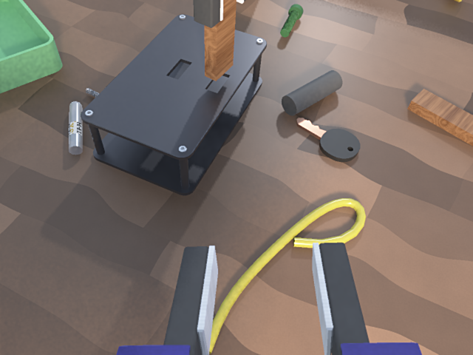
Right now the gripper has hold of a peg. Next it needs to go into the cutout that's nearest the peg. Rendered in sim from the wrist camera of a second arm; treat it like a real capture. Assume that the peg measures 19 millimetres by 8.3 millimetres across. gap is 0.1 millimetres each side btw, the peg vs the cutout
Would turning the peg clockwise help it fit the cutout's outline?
No.
